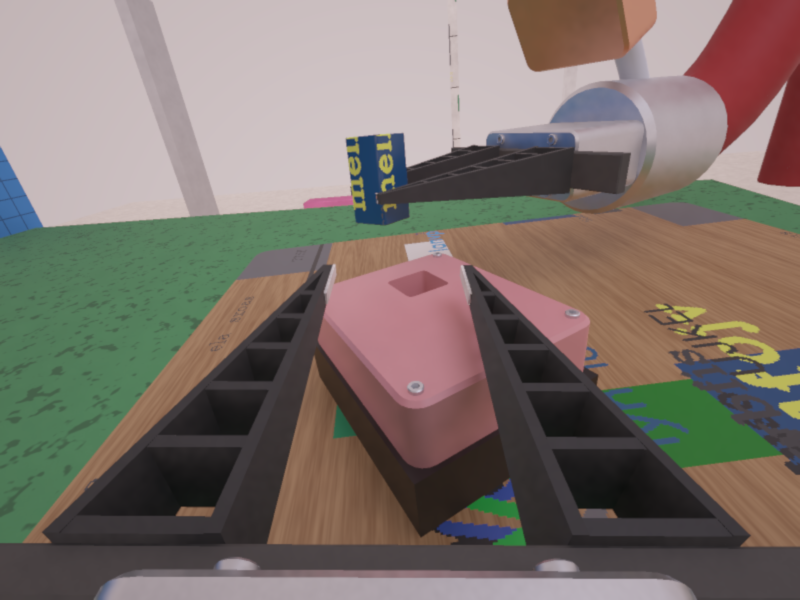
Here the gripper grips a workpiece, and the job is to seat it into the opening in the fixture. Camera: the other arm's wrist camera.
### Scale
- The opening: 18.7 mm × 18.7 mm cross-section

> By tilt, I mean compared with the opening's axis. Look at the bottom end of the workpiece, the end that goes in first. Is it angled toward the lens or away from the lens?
toward
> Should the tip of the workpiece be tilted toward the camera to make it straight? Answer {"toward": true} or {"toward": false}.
{"toward": false}
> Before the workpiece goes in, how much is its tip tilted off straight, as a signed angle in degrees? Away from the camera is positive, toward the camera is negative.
-4°
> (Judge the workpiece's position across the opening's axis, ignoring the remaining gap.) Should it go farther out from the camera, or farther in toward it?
Farther in toward the camera, 26.3 mm.
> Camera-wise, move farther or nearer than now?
Nearer
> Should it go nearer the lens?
Yes
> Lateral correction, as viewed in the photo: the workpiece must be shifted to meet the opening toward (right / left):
Right
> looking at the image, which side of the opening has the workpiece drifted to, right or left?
left
